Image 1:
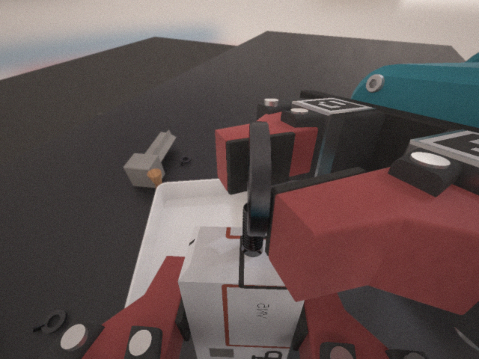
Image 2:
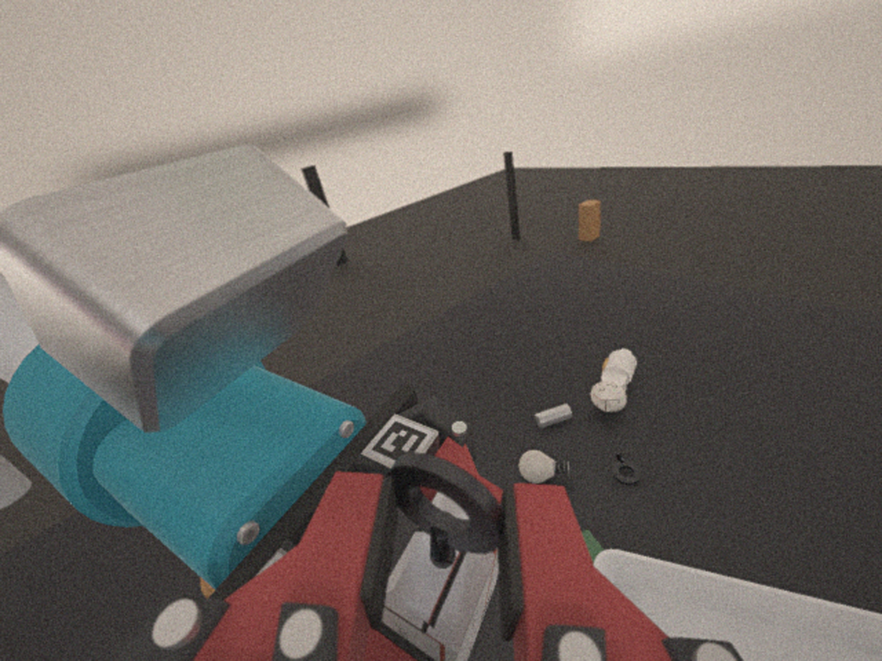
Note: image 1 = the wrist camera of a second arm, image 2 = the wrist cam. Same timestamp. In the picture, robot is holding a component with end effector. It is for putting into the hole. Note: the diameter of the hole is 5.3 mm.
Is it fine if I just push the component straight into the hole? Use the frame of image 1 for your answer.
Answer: Yes. It's lined up and straight, so guide it straight in.
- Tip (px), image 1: [252, 244]
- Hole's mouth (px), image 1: [252, 248]
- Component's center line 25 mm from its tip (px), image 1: [258, 144]
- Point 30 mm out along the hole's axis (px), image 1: [259, 124]
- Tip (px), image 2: [442, 551]
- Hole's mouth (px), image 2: [442, 554]
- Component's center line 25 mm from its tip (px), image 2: [443, 480]
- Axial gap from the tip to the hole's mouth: 1 mm
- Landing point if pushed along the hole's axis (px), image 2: [442, 554]
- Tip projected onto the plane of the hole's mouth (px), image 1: [252, 248]
